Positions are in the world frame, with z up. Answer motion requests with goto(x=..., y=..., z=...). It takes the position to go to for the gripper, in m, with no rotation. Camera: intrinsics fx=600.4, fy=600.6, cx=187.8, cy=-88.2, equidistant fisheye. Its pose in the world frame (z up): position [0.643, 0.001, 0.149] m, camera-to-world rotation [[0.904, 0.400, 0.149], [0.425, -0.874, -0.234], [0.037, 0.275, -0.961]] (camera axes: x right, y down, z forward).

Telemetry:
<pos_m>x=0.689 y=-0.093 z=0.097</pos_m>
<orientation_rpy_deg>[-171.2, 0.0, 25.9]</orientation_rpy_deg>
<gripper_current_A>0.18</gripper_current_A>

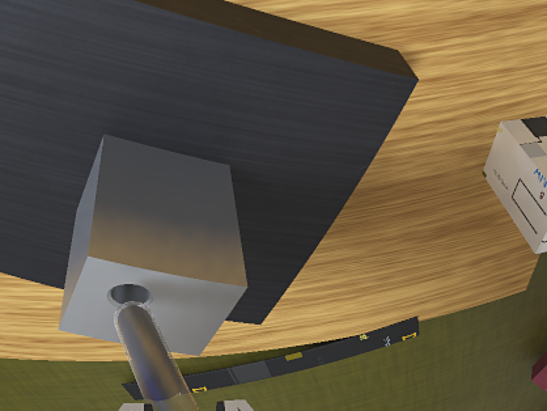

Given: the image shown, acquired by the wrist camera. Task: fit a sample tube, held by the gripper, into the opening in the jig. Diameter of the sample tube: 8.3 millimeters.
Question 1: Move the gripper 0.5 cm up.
goto(x=0.689, y=-0.093, z=0.102)

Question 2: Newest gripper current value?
0.18 A
